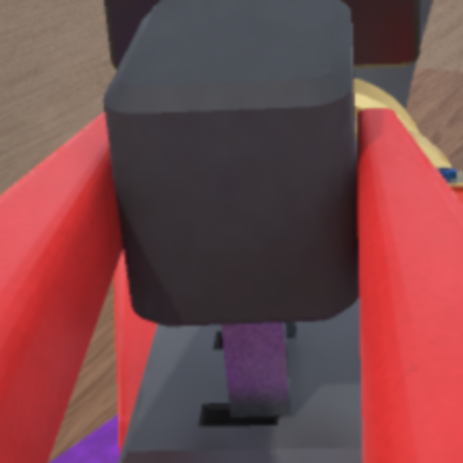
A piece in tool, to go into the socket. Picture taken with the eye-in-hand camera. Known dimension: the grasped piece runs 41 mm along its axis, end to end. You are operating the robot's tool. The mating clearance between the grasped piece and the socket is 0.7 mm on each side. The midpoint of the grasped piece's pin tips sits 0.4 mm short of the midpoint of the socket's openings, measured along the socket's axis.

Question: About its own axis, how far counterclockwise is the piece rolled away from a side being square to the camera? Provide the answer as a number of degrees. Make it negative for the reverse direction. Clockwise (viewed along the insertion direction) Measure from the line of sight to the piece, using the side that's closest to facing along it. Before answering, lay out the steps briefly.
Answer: Across its tip, its midline runs from (237, 374) to (293, 372)
Square to the camera, that would run from (237, 377) to (293, 370)
So it's rolled about 7° clockwise
Answer: -7

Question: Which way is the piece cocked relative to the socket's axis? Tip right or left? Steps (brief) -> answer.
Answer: Tip at (265, 373)
30 mm back along its center line: (245, 132)
If it were straight, that would be at (253, 129)
The difference has a component of 8.7 px left
At about 9.85 px/mm, that's 8.7 / 9.85 = 0.9 mm
Its back end leans asin(0.9 / 30) = 2° that way, so its tip points right
Answer: right

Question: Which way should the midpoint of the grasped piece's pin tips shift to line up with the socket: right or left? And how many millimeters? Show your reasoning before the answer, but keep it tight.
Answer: Tip at (265, 373), socket at (245, 375)
Gap along the axis ≈ 0.4 mm
Pushed straight in, it lands at (265, 376)
Its miss has a component of 20.5 px right
Scale that way ≈ 9.0 px/mm
Offset = 20.5 / 9.0 = 2.3 mm
Answer: left, 2.3 mm

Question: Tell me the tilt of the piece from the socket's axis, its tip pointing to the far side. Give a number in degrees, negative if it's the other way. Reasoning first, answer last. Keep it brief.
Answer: Tip at (265, 373)
30 mm back along its center line: (245, 132)
If it were straight, that would be at (253, 129)
The difference has a component of 2.5 px to the near side
At about 4.22 px/mm, that's 2.5 / 4.22 = 0.6 mm
Its back end leans asin(0.6 / 30) = 1° that way, so its tip points to the far side
Answer: +1

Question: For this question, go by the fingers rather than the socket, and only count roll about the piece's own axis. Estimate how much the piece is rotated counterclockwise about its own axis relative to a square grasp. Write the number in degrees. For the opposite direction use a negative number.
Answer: 0
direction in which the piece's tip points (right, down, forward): [0.04, 0.94, 0.35]
